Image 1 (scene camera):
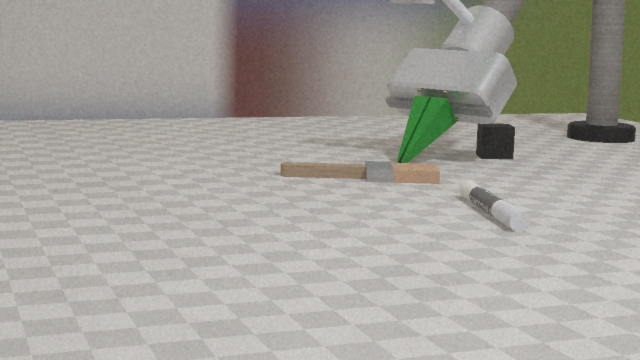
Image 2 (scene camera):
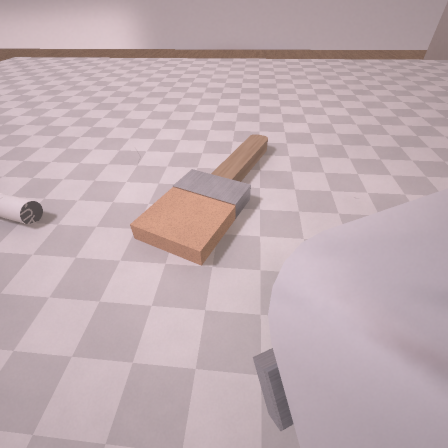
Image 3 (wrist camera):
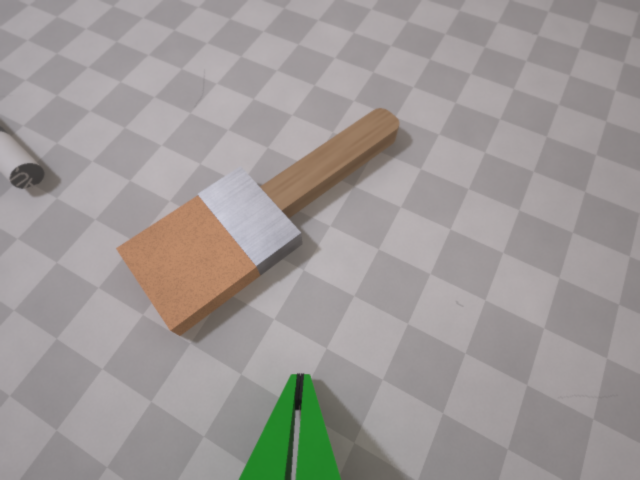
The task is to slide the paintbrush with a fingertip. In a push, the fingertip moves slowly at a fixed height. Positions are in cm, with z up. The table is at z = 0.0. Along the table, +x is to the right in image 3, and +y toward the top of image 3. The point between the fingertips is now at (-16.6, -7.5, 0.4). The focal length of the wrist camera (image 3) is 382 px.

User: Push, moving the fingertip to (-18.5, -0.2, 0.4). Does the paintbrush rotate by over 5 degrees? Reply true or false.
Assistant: false

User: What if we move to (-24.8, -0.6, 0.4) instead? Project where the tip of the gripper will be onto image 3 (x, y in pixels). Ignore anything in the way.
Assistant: (139, 230)

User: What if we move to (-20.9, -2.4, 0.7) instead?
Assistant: (210, 261)

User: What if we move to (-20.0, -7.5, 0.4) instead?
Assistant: (218, 378)

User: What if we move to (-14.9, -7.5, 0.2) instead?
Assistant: (339, 378)

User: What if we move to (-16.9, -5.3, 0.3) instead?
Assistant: (293, 325)

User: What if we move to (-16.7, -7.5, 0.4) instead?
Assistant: (296, 378)
